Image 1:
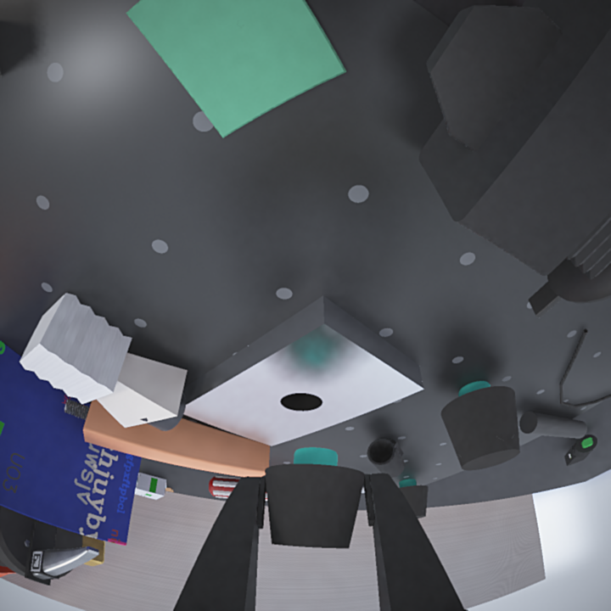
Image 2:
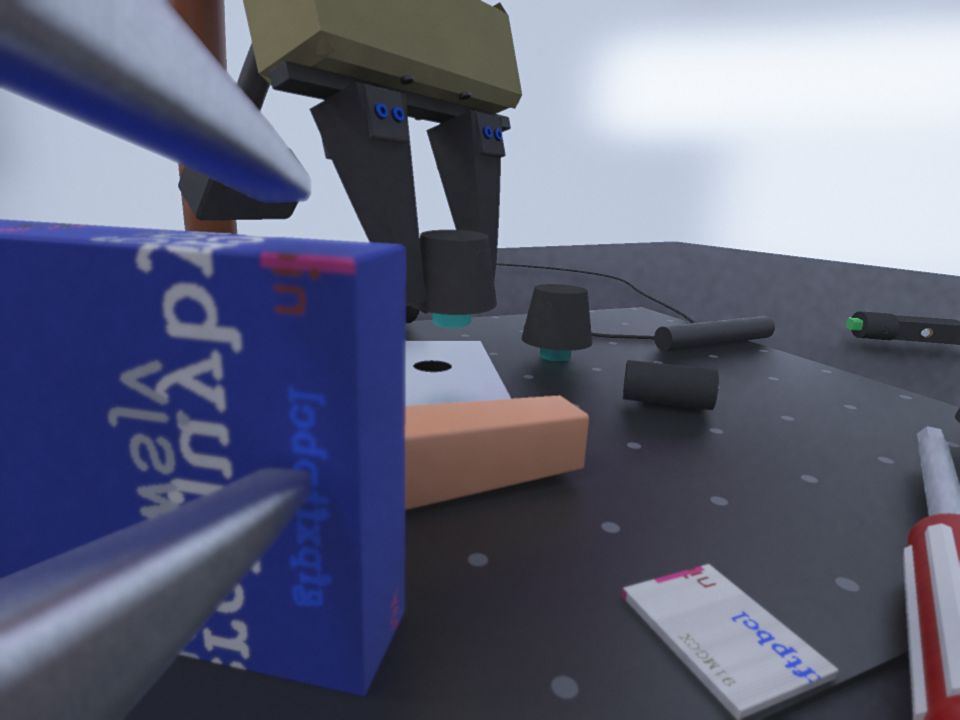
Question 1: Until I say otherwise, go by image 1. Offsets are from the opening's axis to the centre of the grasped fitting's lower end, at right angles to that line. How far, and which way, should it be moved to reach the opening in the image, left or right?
5.6 mm left

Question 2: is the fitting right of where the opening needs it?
yes

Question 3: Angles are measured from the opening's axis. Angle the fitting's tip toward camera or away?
away

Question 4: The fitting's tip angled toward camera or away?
toward

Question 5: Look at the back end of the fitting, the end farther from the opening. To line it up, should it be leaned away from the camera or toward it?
Toward it

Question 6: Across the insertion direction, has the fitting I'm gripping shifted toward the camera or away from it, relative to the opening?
It has shifted away from the camera.

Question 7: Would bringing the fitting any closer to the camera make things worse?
No

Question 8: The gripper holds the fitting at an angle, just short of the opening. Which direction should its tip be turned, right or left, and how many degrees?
Left, 3 degrees

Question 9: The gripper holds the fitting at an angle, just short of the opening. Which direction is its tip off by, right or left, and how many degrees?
Right, 3 degrees

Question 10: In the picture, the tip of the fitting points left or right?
right
